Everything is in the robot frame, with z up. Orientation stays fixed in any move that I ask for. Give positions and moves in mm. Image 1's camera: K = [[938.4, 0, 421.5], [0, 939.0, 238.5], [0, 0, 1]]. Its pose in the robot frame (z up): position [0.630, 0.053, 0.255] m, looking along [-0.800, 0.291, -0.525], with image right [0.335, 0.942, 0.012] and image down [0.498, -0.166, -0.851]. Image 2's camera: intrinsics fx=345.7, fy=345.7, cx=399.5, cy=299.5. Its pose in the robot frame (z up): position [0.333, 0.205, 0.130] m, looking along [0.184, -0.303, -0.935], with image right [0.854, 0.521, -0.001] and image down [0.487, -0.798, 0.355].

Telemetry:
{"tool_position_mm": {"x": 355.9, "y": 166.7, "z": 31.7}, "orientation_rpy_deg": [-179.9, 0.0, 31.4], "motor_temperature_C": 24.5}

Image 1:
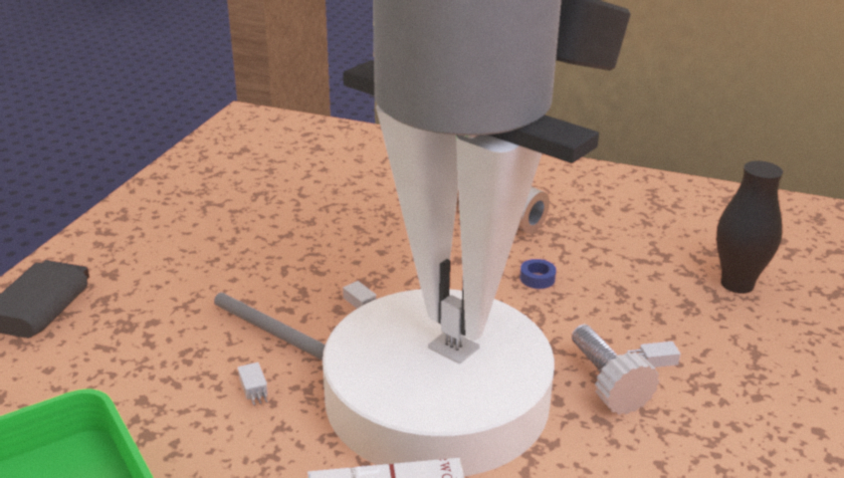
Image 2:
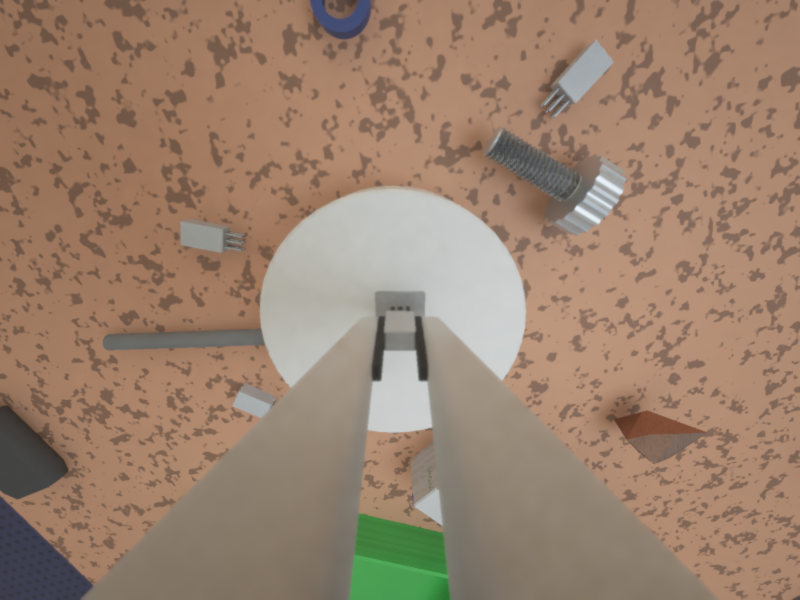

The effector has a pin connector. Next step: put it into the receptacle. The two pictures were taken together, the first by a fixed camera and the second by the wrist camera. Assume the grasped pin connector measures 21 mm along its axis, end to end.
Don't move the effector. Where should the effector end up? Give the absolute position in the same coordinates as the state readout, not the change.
{"x": 355.9, "y": 166.7, "z": 31.7}
